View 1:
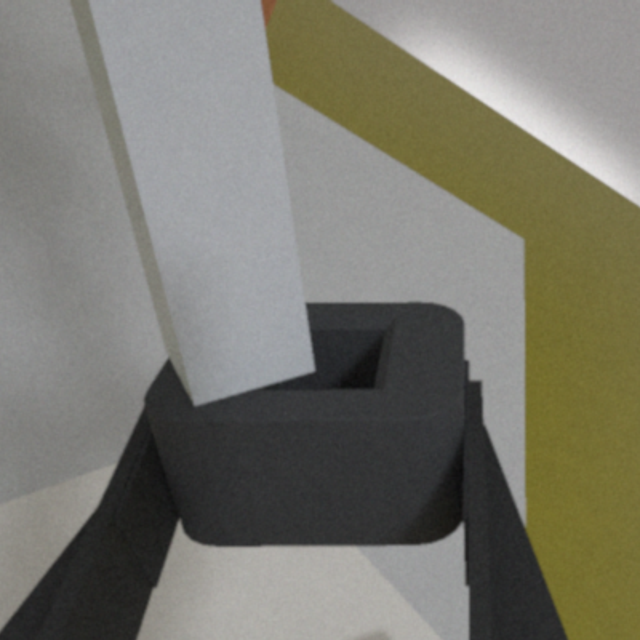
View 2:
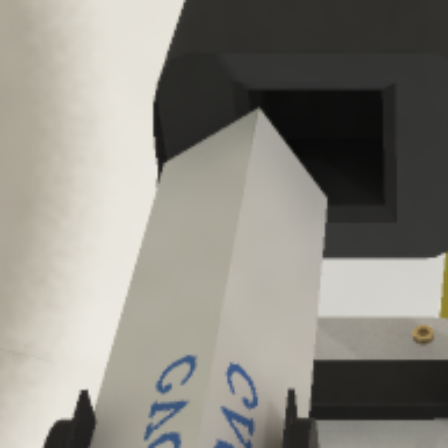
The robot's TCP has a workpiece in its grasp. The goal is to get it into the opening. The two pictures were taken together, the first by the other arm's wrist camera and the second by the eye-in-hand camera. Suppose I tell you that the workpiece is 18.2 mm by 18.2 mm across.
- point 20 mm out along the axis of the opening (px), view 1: (300, 230)
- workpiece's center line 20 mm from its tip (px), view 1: (213, 241)
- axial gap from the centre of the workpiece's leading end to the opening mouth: 0.1 mm
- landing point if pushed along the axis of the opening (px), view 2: (247, 180)
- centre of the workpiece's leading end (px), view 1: (239, 362)

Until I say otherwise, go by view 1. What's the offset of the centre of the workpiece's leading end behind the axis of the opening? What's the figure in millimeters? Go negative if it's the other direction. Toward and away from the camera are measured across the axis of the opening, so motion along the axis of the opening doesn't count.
-0.7
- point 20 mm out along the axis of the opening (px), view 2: (311, 229)
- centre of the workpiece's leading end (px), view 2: (247, 180)
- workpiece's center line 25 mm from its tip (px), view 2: (229, 275)

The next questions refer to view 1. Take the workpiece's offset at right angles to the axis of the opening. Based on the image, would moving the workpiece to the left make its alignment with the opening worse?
Yes
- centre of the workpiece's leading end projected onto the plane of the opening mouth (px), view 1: (239, 362)

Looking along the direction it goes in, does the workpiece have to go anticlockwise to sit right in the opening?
No

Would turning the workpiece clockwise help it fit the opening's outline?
Yes.

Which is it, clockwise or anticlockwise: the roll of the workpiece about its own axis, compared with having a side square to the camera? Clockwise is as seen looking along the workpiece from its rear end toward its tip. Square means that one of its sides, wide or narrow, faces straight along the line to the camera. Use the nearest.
anticlockwise
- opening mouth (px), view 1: (316, 349)
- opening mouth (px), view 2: (318, 156)

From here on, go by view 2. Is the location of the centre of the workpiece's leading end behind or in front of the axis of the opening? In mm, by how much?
6.5 mm behind

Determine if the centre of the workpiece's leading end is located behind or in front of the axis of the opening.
behind
